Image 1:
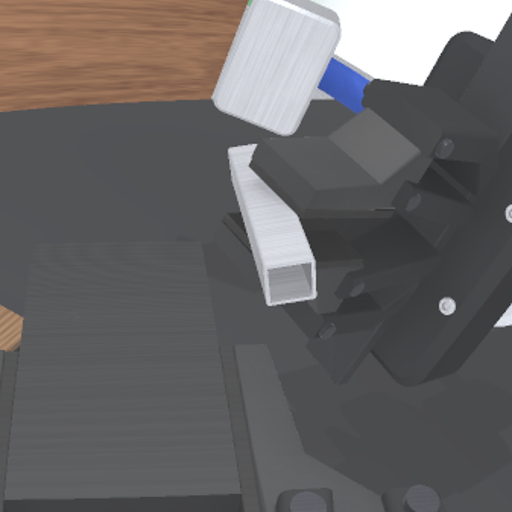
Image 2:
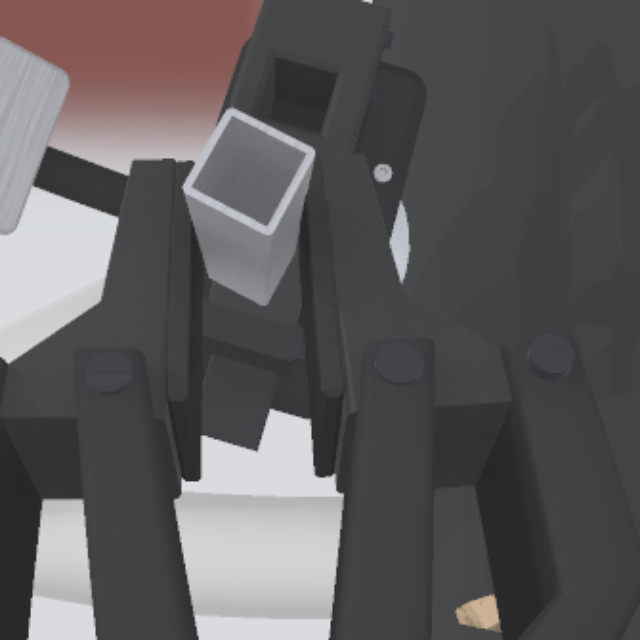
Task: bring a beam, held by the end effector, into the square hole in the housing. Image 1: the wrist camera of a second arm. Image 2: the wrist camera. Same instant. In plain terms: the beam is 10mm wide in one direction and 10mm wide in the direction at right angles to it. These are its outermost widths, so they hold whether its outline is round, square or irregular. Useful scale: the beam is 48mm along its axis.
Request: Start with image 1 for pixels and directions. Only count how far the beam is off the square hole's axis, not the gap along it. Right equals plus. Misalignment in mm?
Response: 27.6 mm

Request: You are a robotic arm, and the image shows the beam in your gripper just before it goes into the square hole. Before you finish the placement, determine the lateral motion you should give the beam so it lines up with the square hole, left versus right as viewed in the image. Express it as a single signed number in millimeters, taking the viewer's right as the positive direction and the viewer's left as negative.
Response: -27.6 mm

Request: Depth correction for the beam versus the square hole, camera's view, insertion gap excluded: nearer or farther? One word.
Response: nearer

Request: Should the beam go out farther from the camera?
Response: No
